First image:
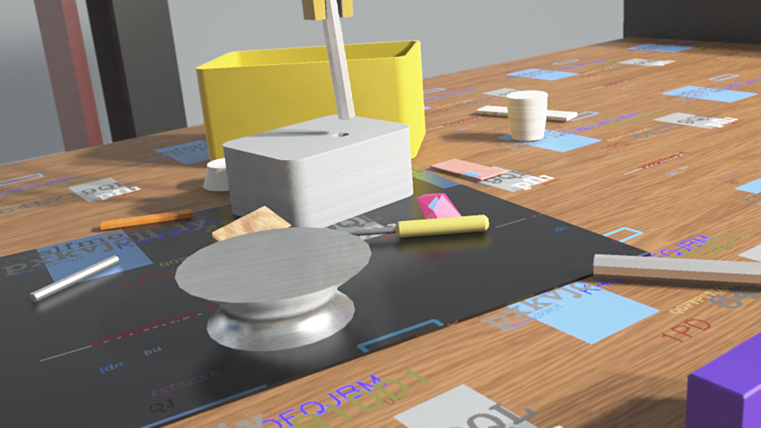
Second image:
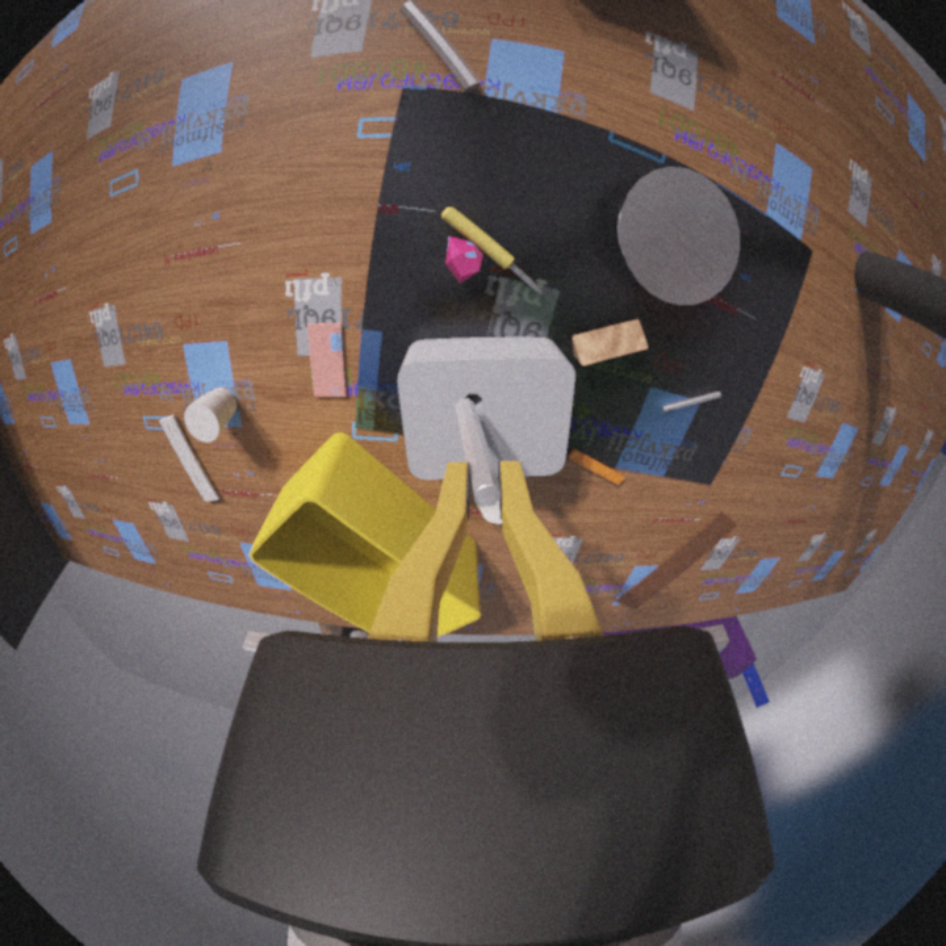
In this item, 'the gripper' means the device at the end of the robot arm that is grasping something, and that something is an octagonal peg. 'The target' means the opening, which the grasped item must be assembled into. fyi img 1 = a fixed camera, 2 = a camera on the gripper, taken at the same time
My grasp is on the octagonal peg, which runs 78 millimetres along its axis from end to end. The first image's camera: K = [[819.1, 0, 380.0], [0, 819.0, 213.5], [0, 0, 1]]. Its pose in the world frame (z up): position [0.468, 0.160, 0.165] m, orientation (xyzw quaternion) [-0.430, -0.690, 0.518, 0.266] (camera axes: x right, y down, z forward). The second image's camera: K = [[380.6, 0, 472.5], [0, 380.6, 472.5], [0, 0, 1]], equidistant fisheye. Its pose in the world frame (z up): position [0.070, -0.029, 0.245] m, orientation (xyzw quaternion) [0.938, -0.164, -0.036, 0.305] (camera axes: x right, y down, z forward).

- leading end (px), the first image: [346, 117]
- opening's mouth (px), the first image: [340, 134]
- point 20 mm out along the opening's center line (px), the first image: [337, 103]
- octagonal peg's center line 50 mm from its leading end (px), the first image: [333, 38]
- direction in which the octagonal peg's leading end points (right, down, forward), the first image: [0.14, 0.91, 0.39]
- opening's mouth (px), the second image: [473, 401]
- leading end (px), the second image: [464, 407]
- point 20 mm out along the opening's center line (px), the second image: [474, 418]
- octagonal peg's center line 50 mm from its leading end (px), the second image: [477, 456]
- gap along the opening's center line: 10.6 mm
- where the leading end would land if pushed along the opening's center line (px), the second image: [464, 399]
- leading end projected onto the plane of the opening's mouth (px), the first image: [348, 133]
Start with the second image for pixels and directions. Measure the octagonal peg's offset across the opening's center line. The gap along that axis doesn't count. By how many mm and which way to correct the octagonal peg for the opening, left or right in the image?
4.7 mm right
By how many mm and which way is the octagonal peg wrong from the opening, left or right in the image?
4.7 mm left
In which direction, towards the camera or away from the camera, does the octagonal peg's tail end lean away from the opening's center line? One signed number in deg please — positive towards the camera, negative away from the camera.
1
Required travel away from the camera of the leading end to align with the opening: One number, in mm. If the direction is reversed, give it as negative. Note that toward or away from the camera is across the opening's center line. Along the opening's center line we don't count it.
2.1
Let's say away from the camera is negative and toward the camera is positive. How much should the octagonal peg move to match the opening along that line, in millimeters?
-2.1 mm
